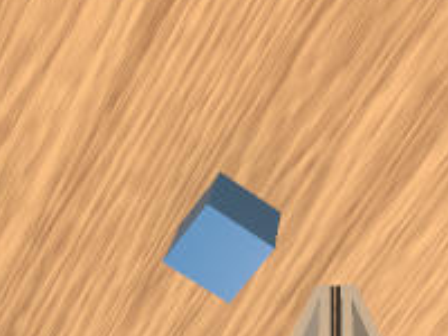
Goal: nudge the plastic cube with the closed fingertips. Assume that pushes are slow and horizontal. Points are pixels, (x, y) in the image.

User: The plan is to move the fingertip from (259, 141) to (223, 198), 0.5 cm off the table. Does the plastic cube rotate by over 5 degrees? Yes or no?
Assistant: Yes

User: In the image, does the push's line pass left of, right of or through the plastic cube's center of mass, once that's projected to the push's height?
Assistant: Left of it

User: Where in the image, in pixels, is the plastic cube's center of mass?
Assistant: (224, 236)

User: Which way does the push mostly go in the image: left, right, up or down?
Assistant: down
